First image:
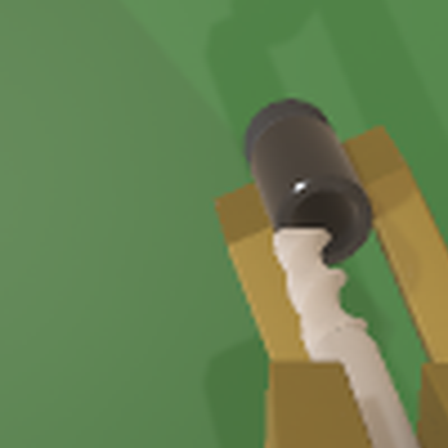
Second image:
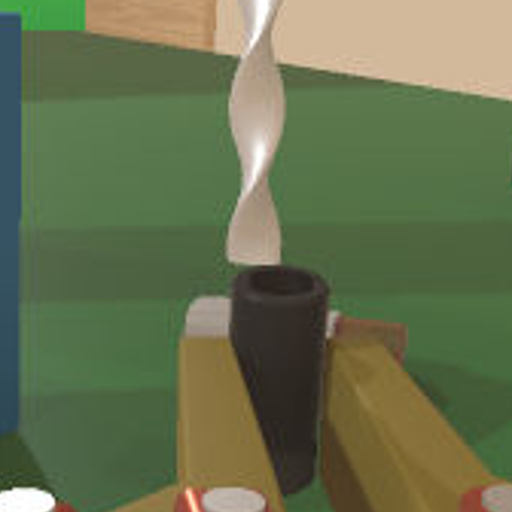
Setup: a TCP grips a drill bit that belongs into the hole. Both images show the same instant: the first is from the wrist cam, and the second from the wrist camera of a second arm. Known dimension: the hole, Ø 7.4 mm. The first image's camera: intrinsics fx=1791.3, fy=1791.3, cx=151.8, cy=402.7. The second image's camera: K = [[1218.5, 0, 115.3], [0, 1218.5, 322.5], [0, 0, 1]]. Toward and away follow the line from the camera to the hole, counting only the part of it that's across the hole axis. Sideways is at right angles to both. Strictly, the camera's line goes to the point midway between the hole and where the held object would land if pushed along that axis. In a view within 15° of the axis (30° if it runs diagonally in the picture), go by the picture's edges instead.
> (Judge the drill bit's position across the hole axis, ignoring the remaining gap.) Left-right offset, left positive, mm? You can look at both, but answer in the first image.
3.0 mm
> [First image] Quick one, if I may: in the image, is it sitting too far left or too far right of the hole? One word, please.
left
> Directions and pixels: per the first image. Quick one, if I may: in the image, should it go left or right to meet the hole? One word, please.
right
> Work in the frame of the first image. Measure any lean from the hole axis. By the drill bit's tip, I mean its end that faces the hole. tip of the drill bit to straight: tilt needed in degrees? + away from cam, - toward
-9.8°
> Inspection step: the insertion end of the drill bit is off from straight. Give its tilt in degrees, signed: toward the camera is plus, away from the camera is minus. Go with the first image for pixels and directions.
-9.8°
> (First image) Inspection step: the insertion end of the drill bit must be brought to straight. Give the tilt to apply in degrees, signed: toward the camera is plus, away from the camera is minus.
9.8°
